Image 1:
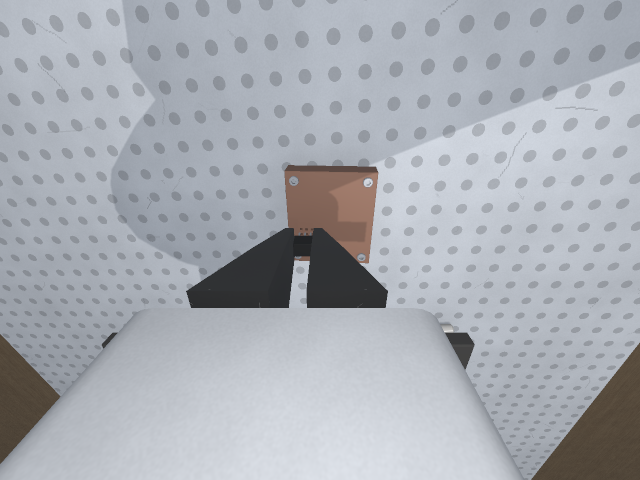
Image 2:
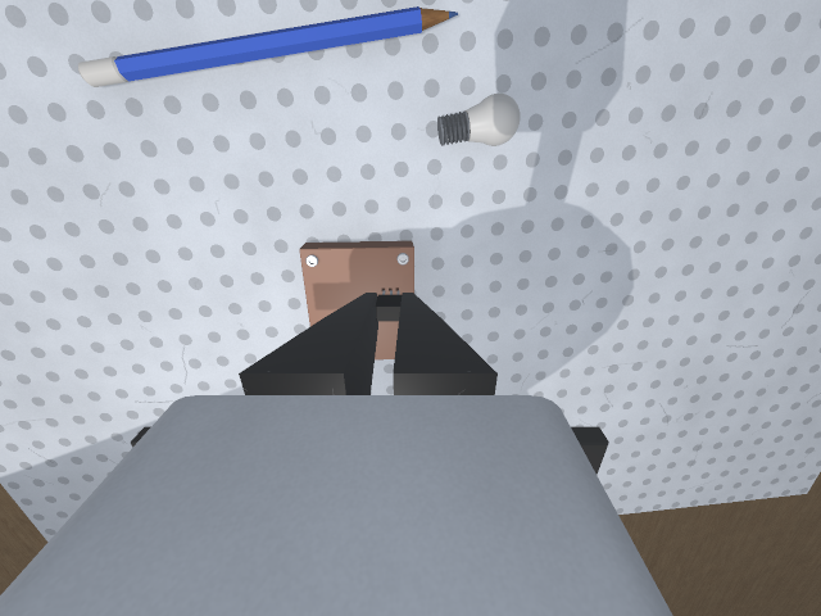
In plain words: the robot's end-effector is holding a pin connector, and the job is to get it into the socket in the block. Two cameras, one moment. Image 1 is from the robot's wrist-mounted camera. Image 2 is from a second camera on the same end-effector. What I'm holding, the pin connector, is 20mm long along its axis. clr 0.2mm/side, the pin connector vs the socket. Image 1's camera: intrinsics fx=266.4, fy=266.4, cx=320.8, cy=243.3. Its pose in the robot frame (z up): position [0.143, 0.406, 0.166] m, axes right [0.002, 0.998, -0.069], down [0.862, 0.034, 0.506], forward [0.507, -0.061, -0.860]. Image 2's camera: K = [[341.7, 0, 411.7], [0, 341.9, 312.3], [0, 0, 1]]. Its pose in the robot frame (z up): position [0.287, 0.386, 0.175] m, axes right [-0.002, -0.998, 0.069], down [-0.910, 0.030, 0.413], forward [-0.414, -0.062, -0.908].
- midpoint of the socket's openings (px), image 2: (390, 292)

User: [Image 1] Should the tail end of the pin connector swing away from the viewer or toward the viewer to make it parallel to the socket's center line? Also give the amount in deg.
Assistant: 4° away

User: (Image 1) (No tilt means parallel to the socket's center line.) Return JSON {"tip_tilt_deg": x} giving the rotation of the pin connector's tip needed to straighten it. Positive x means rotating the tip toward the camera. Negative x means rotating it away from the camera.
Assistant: {"tip_tilt_deg": 4}
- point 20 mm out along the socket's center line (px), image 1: (302, 247)
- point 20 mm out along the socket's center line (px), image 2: (390, 308)
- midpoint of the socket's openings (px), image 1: (306, 231)
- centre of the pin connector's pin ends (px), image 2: (391, 295)

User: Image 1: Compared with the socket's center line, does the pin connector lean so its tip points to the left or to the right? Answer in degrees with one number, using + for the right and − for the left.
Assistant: -3
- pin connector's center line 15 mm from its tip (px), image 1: (303, 246)
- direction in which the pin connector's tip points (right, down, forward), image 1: [0.00, -0.46, 0.89]
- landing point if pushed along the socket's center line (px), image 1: (306, 232)
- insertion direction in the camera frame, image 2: [-0.07, -0.41, 0.91]
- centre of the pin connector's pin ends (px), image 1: (305, 235)
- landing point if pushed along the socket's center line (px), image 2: (391, 292)
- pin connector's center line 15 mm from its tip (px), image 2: (389, 308)

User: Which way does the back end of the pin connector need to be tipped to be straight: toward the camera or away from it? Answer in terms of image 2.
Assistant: The back end needs to be tipped toward the camera.

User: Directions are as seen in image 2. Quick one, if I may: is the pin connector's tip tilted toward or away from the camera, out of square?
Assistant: Toward
